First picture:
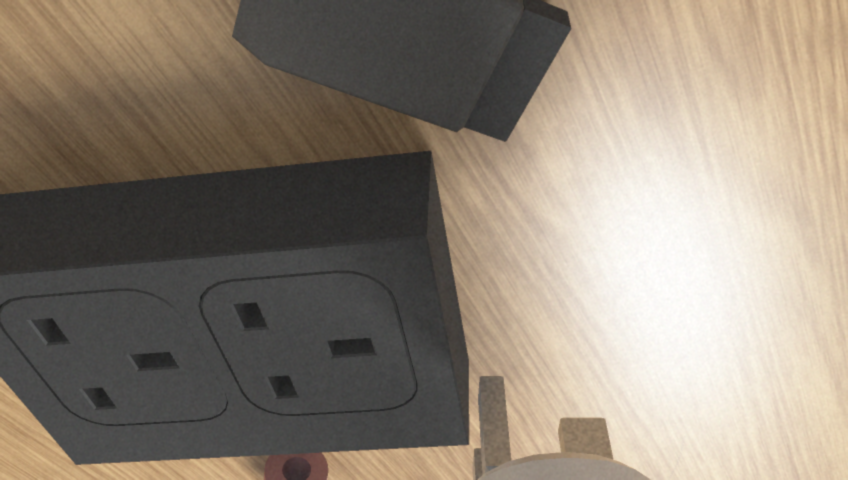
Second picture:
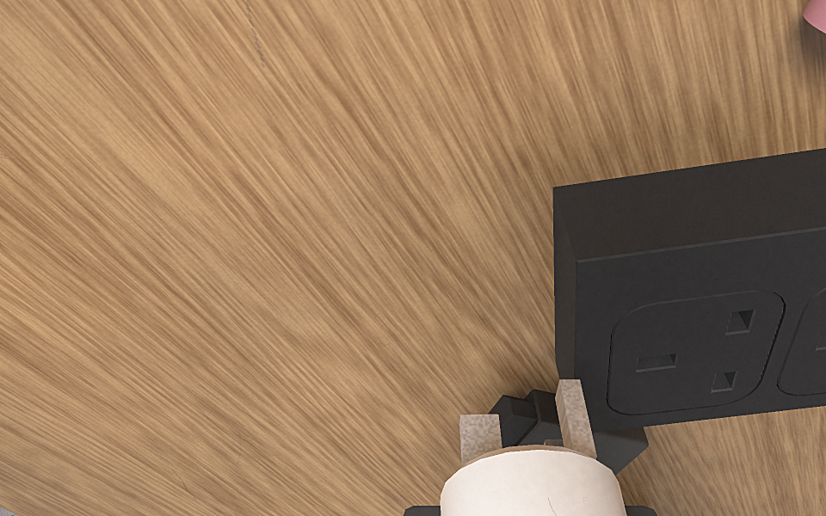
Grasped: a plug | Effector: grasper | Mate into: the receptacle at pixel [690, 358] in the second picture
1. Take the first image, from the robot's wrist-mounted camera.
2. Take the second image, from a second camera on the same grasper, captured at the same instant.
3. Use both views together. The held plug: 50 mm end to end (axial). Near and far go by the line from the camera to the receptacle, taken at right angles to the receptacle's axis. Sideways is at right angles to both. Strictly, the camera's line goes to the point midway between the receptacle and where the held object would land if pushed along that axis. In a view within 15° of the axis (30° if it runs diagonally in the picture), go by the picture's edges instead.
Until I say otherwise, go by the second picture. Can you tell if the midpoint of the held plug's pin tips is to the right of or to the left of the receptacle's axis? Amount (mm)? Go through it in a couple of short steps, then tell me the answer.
Leading end at (514, 417), receptacle at (690, 358)
Gap along the axis ≈ 14.5 mm
Pushed straight in, it lands at (504, 363)
Its miss has a component of 178.9 px to the left
Scale that way ≈ 4.46 px/mm
Offset = 178.9 / 4.46 = 40.1 mm
=> Left, 40.1 mm

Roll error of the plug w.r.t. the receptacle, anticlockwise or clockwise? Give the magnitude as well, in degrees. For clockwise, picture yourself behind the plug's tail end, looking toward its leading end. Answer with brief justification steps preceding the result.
Across its leading end, its midline runs from (459, 417) to (568, 417)
Matched to the receptacle, that would run from (460, 422) to (568, 413)
So it's rolled about 9° clockwise
=> Clockwise, 9°

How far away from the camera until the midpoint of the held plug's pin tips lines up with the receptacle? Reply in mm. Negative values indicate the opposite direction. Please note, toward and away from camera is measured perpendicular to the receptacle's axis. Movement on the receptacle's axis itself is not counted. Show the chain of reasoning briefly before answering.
The second picture: leading end at (514, 417), receptacle at (690, 358)
The first picture: leading end at (539, 422), receptacle at (313, 350)
Let g be the gap along the axis, d the offset away from the second picture's camera, and s the offset to the right in the second picture
s ≈ -40.1 mm
In the second picture it looks 0.2 mm out along the axis: 0.83 g + 0.55 d + 0.08 s = 0.2
In the first picture it looks 6.1 mm out along the axis: 0.79 g - 0.52 d + 0.33 s = 6.1
Solving: g = 14.3 mm, d = -15.4 mm
=> 15.4

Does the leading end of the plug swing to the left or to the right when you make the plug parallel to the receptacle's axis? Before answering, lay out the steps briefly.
Leading end at (514, 417)
20 mm back along its center line: (525, 508)
If it were straight, that would be at (529, 508)
The difference has a component of 3.8 px to the left
At about 5.22 px/mm, that's 3.8 / 5.22 = 0.7 mm
Its tail end leans asin(0.7 / 20) = 2° that way, so its leading end points to the right
=> Left
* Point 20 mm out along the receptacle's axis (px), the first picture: (297, 439)
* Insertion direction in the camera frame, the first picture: [0.04, -0.68, 0.73]
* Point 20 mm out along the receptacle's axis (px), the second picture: (723, 435)
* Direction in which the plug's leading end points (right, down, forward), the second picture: [0.00, -0.68, 0.74]
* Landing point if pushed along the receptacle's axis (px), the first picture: (533, 358)

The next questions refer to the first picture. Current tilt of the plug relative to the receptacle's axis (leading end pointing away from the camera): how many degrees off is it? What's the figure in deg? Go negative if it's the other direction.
0

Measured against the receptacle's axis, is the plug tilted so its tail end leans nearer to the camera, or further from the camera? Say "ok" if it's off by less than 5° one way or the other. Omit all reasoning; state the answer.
ok
